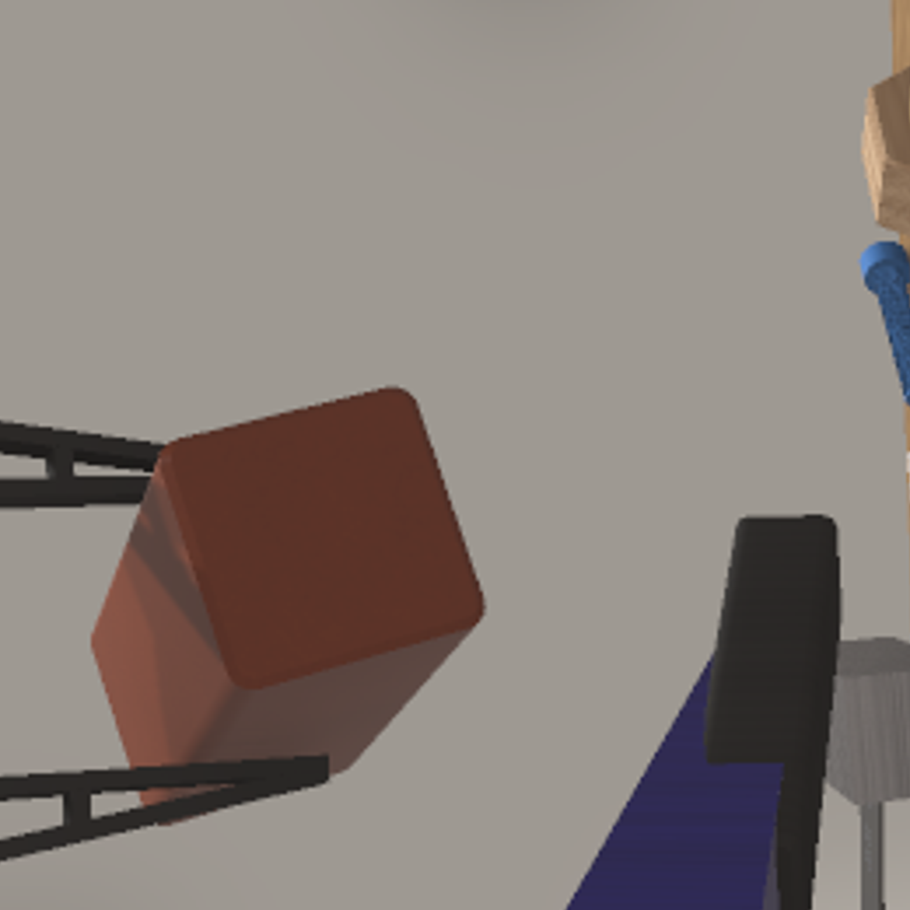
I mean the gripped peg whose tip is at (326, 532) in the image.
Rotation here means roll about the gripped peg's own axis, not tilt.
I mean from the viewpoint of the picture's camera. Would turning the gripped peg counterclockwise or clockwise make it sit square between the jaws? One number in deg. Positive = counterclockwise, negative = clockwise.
-13
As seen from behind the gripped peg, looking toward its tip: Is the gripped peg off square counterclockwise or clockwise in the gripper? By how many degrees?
13° clockwise
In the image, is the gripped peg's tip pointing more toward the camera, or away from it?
toward
